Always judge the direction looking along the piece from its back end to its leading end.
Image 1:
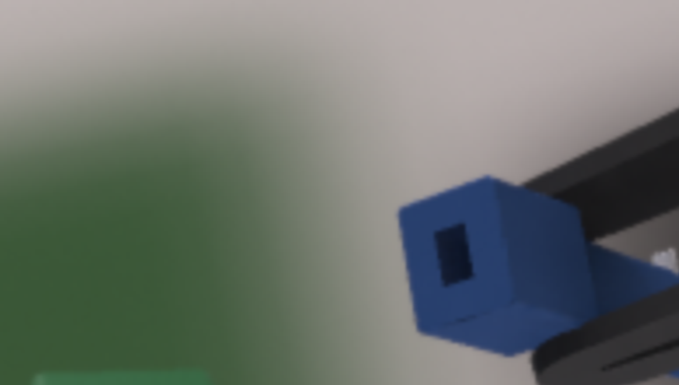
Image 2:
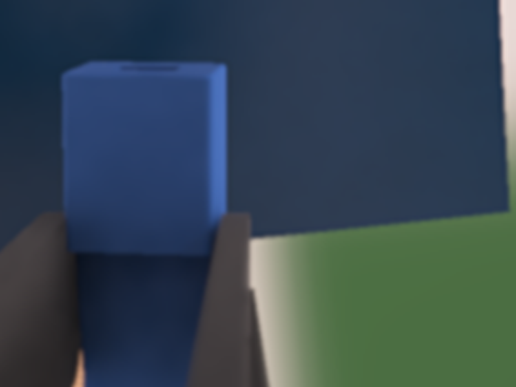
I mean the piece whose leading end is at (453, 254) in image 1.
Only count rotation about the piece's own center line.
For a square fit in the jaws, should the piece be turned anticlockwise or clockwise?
clockwise
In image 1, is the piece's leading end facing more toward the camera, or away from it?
toward
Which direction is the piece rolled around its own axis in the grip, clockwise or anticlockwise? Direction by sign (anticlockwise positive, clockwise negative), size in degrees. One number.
4
